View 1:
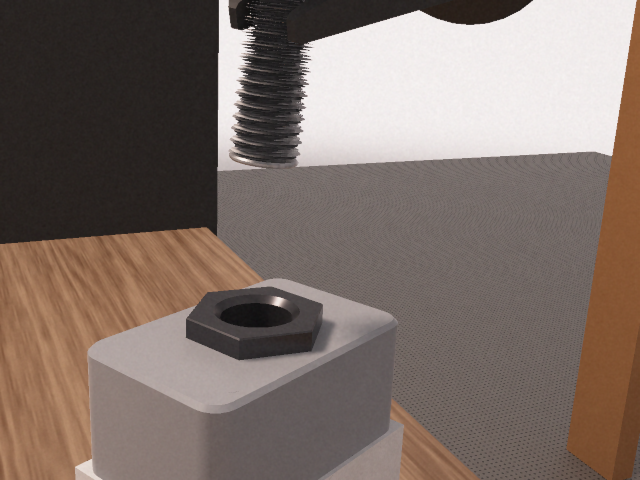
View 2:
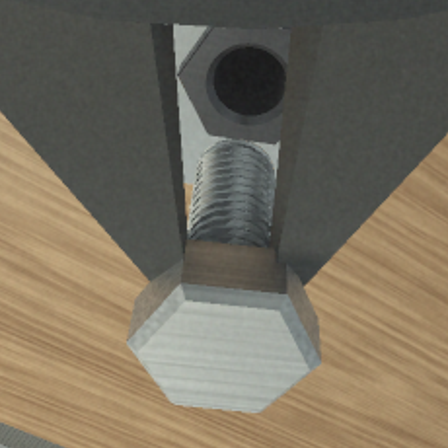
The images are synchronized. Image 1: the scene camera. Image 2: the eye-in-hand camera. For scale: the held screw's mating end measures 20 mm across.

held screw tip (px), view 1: (263, 161)
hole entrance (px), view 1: (256, 310)
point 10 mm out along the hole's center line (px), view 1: (257, 278)
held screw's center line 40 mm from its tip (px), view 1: (281, 12)
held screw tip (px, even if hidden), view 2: (235, 173)
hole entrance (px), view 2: (249, 86)
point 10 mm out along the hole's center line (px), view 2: (246, 105)
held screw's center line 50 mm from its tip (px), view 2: (227, 311)
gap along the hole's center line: 44 mm
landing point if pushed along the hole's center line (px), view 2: (249, 81)
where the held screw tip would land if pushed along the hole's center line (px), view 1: (259, 308)

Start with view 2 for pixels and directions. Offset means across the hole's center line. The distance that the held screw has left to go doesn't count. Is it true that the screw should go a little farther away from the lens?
Yes

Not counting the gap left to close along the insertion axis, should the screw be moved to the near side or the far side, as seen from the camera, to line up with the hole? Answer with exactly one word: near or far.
far

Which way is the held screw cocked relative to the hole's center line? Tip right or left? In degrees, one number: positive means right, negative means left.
-3

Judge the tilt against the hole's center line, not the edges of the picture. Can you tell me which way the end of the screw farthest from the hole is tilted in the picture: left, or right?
Right

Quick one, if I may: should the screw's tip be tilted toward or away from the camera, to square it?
Toward

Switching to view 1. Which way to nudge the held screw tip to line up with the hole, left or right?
left
